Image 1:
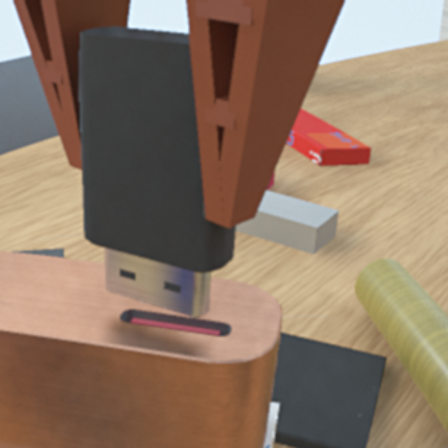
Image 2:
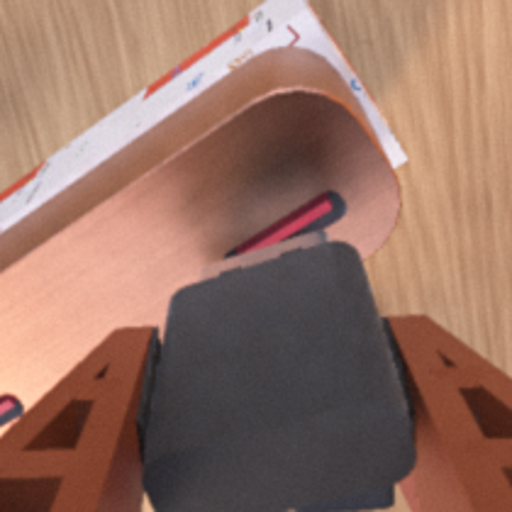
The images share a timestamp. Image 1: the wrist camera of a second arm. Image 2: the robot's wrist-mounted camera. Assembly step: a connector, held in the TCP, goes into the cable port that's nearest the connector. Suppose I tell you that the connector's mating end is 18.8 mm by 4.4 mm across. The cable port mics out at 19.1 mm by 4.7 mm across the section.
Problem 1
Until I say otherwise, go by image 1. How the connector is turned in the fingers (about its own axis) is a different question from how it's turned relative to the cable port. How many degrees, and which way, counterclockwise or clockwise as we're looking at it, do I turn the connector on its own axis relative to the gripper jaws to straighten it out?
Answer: 16 degrees clockwise

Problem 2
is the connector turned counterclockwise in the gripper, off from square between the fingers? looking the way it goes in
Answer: yes

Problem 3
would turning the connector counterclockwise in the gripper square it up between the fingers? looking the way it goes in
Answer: no

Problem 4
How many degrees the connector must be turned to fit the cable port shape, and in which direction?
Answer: 15° counterclockwise

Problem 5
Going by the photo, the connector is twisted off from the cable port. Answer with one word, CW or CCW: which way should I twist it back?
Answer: CCW

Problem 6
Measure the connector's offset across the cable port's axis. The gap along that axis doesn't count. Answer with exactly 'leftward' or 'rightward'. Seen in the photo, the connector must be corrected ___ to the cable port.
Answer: rightward
